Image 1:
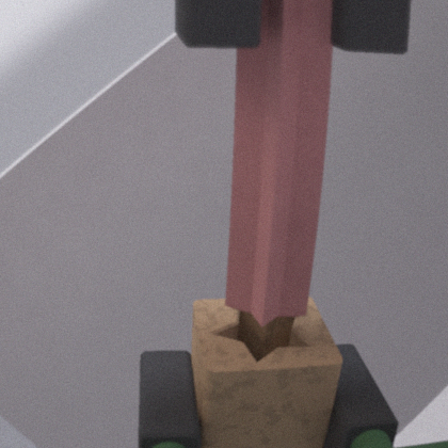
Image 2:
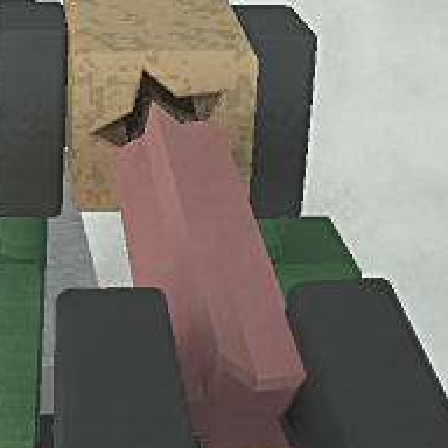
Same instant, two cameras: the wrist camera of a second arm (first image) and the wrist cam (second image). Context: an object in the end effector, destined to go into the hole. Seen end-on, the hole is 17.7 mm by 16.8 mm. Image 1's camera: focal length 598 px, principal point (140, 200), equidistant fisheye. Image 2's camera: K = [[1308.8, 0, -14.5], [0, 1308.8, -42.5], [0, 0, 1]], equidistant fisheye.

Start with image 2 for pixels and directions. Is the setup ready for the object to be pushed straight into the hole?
Yes. It's lined up and straight, so guide it straight in.
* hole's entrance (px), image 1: (263, 330)
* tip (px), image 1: (266, 307)
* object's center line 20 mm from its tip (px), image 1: (276, 200)
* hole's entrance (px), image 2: (163, 133)
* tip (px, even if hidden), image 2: (168, 149)
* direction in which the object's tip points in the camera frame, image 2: [0.01, -0.29, 0.96]
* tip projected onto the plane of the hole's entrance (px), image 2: (163, 133)
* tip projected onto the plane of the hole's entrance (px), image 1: (263, 330)
